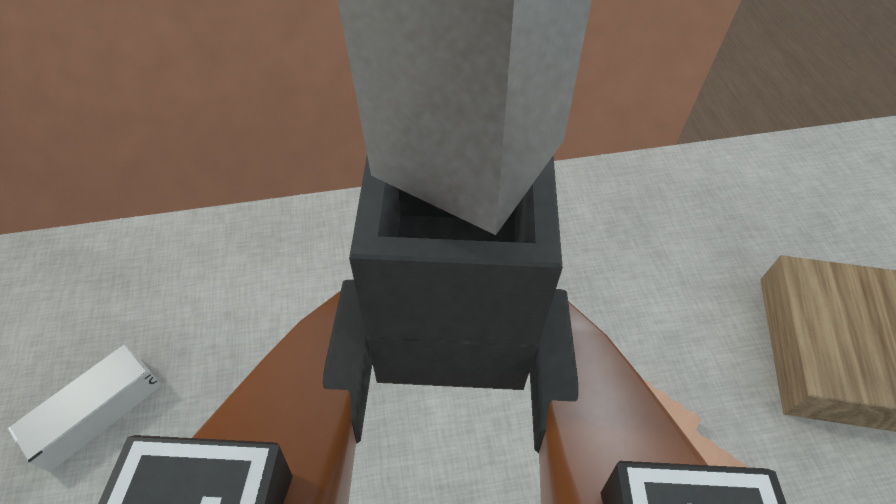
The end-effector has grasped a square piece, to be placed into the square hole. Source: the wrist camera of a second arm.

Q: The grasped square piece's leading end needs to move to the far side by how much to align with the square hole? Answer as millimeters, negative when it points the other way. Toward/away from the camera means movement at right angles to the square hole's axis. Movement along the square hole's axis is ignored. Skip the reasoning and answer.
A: 1.8
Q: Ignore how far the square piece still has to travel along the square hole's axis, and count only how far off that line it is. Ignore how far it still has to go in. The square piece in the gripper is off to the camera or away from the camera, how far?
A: To the camera, 1.8 mm.
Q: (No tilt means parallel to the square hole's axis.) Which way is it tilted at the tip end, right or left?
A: right
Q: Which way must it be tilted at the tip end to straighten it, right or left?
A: left
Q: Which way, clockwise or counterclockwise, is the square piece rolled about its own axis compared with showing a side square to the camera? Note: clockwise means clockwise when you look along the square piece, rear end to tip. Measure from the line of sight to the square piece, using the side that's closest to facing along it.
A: clockwise
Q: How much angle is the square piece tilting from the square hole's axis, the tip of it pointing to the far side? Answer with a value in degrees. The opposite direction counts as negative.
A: 0
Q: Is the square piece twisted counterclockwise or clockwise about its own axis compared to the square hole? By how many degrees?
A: 30 degrees clockwise
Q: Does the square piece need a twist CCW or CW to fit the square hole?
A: It needs a 30° twist CCW.
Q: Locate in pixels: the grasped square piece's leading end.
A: (469, 157)
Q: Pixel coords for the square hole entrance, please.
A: (459, 180)
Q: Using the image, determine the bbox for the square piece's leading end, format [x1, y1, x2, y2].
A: [371, 93, 564, 235]
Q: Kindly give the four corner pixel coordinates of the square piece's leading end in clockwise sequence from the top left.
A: (447, 93), (564, 140), (495, 235), (371, 175)
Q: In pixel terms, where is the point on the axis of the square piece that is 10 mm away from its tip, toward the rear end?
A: (470, 89)
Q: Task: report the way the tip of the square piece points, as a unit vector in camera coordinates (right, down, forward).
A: [0.03, 0.56, 0.83]
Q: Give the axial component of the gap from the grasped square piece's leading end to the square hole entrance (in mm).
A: 6.1
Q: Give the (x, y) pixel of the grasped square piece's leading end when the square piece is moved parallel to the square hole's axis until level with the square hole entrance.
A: (467, 191)
